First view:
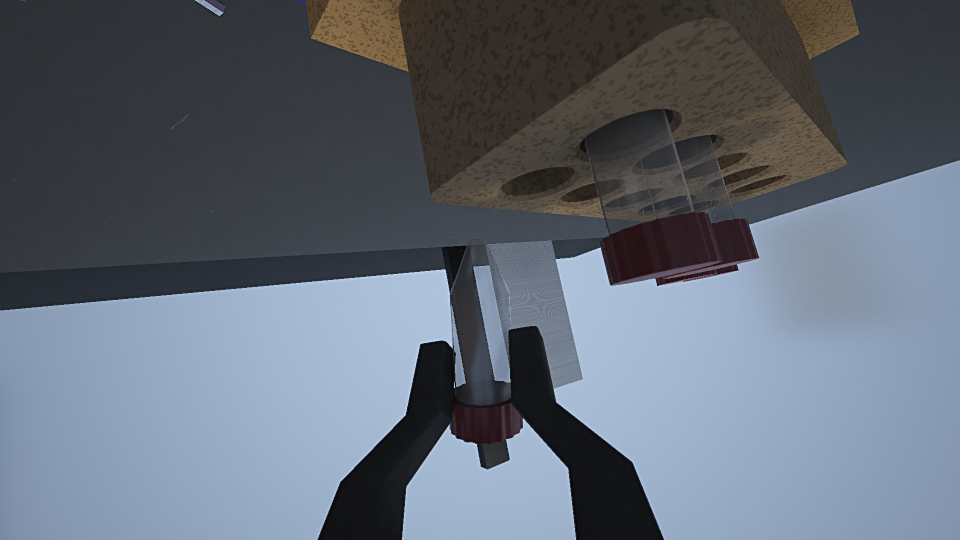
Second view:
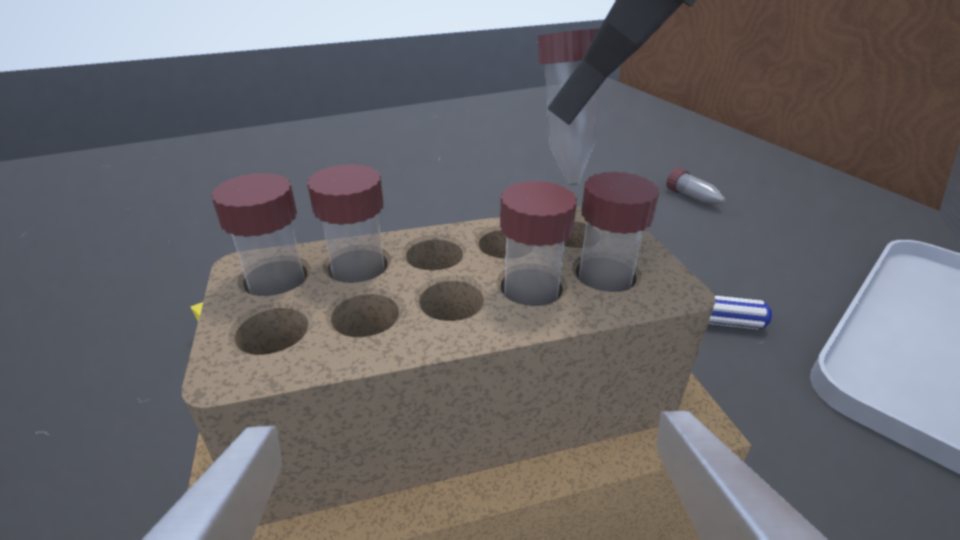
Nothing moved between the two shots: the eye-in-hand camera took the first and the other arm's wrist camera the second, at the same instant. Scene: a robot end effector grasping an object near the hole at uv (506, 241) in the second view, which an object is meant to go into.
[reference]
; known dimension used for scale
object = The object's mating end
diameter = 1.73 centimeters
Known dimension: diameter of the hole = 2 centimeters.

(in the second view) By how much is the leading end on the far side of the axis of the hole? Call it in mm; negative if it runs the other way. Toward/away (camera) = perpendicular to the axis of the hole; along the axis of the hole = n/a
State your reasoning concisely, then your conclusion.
The second view: leading end at (573, 184), hole at (506, 241)
The first view: leading end at (476, 239), hole at (592, 194)
Let g be the gap along the axis, d the offset away from the second view's camera, and s the offset to the right in the second view
s ≈ 23.2 mm
In the second view it looks 23.4 mm out along the axis: 0.85 g + 0.53 d - 0.04 s = 23.4
In the first view it looks -33.9 mm across the axis (right is positive): -0.99 d - 0.11 s = -33.9
Solving: g = 8.9 mm, d = 31.7 mm
Answer: 31.7
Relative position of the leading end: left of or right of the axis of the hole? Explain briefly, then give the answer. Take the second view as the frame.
Leading end at (573, 184), hole at (506, 241)
Gap along the axis ≈ 9.0 mm
Pushed straight in, it lands at (571, 204)
Its miss has a component of 61.3 px right
Scale that way ≈ 2.64 px/mm
Offset = 61.3 / 2.64 = 23.2 mm
Answer: right
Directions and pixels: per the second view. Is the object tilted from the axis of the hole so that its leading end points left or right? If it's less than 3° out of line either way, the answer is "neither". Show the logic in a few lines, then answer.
Leading end at (573, 184)
50 mm back along its center line: (568, 47)
If it were straight, that would be at (590, 49)
The difference has a component of 20.5 px left
At about 2.9 px/mm, that's 20.5 / 2.9 = 7.1 mm
Its tail end leans asin(7.1 / 50) = 8° that way, so its leading end points right
Answer: right
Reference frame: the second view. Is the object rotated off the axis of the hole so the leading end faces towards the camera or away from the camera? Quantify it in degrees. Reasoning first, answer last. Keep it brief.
If it were straight, the object would be seen about 65° from end-on
It's seen about 77° from end-on
Its tail end leans 77 - 65 = 12° away from the camera, so its leading end points towards the camera
Answer: 12° towards
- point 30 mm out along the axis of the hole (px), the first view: (616, 288)
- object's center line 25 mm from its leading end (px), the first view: (481, 325)
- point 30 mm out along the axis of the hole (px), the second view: (509, 163)
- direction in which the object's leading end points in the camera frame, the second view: [0.10, 0.93, 0.36]
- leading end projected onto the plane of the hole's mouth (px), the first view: (471, 209)
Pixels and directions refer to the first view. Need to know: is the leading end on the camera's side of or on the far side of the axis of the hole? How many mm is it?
14.5 mm to the camera's side
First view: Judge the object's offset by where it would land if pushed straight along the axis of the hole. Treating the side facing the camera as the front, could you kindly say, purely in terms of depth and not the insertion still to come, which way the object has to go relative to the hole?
Toward the back
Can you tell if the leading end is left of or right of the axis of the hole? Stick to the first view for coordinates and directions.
left
